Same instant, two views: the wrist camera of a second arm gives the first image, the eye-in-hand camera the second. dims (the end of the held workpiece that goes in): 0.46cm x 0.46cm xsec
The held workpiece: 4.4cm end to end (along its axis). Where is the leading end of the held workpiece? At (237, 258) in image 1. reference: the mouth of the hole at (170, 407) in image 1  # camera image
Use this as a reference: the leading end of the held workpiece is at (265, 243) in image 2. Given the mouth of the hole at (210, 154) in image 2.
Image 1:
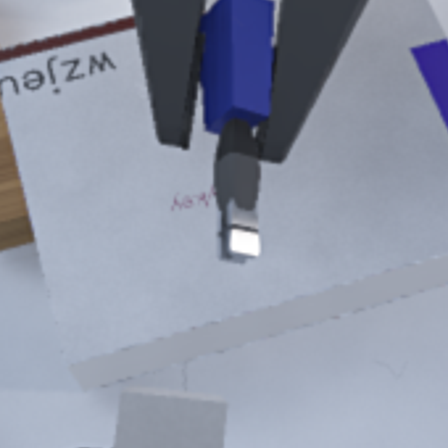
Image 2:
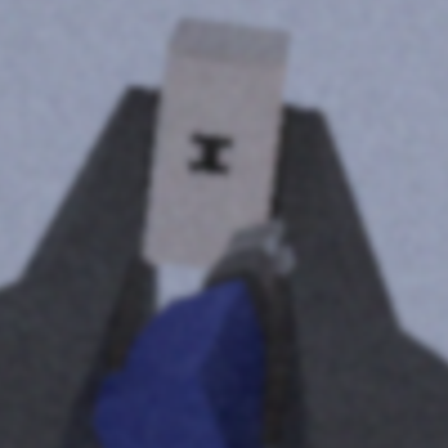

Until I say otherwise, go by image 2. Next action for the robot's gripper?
Tilt the held workpiece's rear end 6 deg to the right, pivoting on its leading end. Turn it 26 deg clockwise, as seen from its rear end. Move the held workpiece 7.7 mm to the left. Then push it straight in.

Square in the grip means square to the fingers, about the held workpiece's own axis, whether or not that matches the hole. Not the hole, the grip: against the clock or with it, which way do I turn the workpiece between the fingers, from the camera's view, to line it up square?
with

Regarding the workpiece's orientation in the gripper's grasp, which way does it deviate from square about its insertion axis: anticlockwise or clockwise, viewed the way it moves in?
Anticlockwise
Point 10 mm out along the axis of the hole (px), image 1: (177, 342)
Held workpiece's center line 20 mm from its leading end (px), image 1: (236, 140)
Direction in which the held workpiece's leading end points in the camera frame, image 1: [0.02, 0.97, -0.24]
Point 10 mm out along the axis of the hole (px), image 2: (202, 182)
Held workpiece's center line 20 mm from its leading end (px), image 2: (229, 325)
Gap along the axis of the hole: 24.2 mm
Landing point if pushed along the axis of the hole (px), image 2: (275, 166)
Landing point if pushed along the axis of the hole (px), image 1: (222, 412)
